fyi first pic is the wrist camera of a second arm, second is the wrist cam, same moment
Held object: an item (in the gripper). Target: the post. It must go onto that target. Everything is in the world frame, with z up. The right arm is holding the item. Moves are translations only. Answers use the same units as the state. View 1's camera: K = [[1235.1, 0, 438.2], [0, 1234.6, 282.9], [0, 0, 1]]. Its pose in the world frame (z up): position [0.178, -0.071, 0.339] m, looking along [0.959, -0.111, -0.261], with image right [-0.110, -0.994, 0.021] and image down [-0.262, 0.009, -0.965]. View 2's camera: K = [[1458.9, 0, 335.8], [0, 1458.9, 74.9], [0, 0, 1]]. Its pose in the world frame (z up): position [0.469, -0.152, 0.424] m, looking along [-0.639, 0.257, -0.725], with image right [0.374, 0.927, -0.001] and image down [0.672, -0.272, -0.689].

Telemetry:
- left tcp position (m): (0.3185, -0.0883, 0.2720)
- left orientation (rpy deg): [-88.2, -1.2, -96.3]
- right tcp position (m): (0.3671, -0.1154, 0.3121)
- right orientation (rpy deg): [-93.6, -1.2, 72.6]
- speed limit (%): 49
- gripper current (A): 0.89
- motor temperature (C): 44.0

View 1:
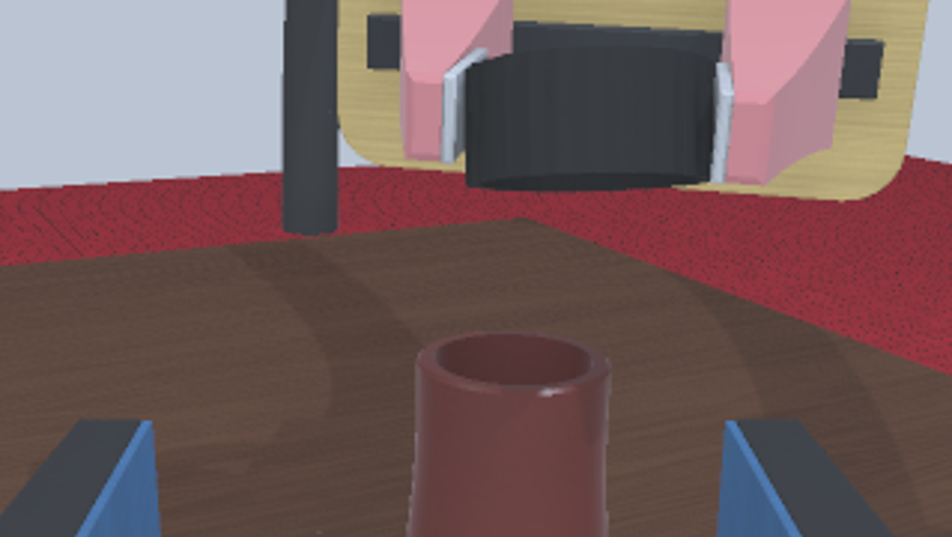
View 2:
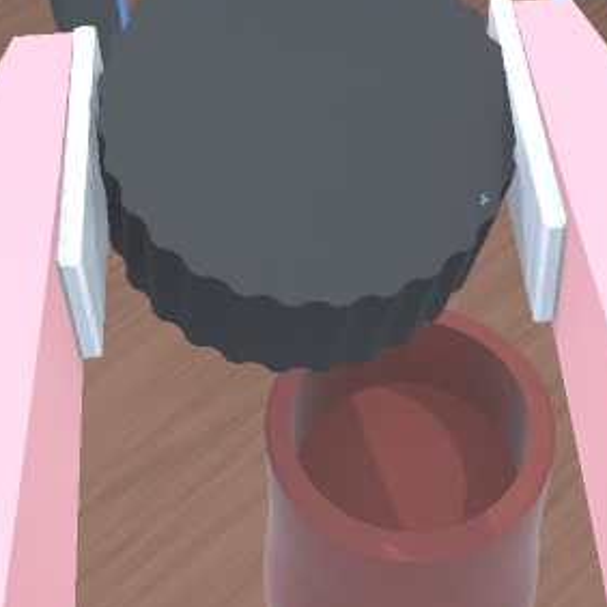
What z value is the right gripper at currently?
0.3121
